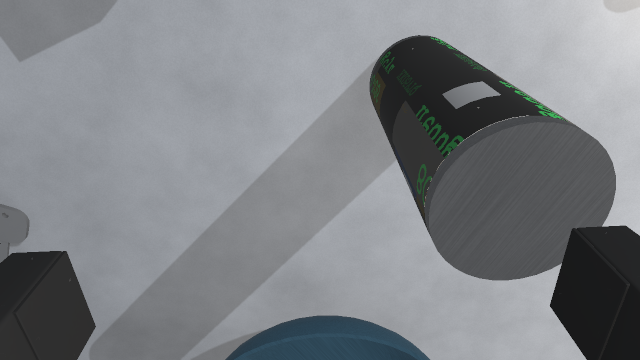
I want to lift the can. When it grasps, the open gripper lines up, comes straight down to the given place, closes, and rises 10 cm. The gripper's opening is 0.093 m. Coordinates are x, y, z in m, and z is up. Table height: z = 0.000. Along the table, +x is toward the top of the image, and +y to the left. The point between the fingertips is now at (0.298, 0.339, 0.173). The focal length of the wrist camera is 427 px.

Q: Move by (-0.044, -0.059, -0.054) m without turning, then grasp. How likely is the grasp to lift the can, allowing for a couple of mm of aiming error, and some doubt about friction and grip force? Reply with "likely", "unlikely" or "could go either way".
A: unlikely

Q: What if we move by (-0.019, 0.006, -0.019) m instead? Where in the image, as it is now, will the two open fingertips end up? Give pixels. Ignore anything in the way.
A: (111, 294) and (476, 277)

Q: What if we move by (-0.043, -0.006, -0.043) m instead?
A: (196, 298) and (477, 285)
